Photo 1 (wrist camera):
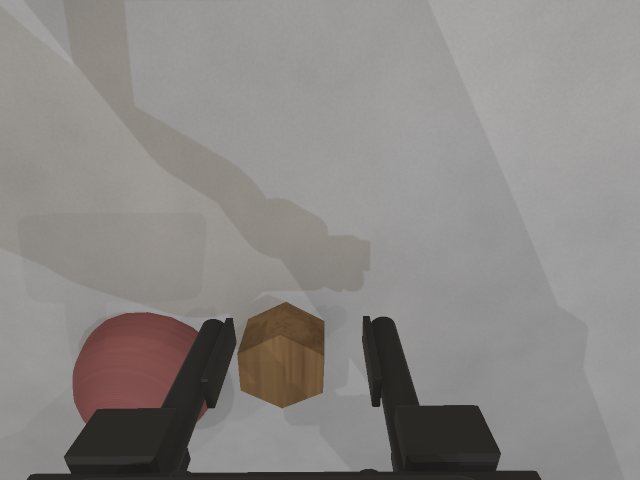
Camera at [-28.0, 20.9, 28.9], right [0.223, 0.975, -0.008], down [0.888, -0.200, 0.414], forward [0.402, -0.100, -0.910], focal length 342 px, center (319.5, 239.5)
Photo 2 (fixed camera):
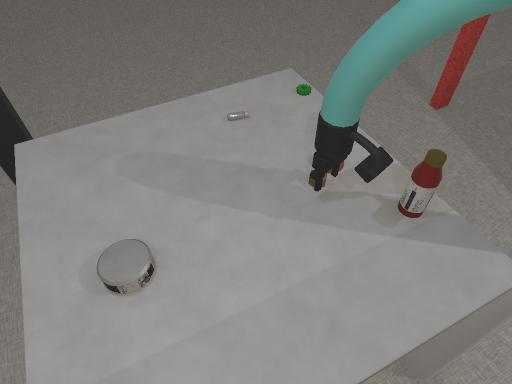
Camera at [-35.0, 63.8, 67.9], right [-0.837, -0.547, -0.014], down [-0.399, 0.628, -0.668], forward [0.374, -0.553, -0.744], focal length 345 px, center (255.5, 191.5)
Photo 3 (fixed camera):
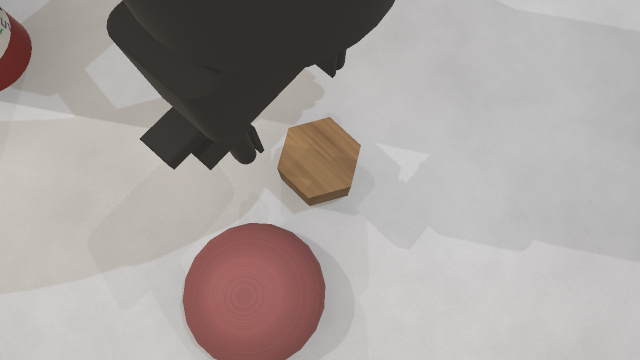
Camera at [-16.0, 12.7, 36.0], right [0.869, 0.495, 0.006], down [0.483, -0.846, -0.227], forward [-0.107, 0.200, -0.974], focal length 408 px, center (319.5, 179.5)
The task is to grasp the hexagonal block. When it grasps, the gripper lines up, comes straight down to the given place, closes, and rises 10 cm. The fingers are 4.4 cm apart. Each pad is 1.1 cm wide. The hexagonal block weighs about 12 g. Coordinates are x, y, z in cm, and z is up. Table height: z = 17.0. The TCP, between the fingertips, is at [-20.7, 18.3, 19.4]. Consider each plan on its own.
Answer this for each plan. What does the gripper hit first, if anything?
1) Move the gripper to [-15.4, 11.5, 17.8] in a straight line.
The hexagonal block
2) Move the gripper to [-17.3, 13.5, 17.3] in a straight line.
The hexagonal block
